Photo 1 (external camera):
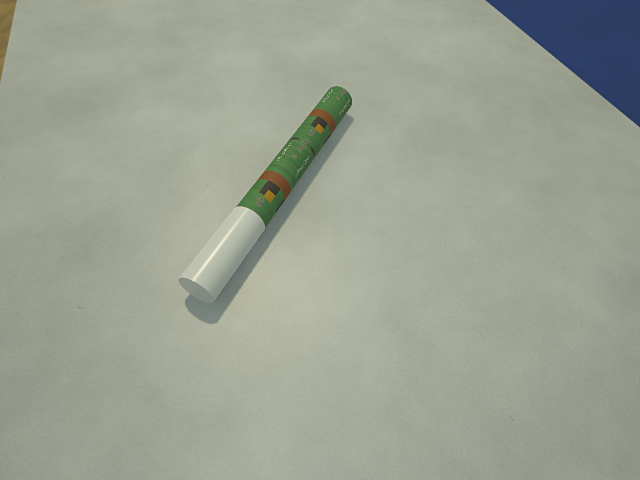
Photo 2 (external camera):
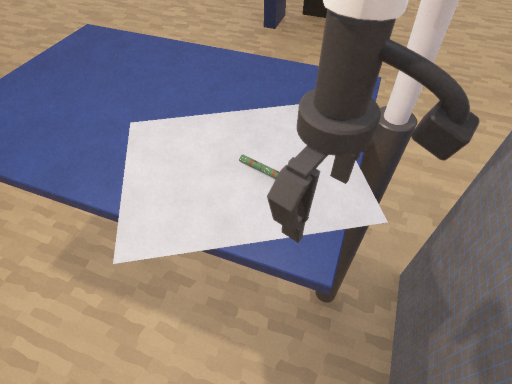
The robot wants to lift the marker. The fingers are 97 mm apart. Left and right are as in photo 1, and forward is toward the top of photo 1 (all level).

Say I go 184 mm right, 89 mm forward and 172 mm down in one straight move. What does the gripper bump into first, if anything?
The table
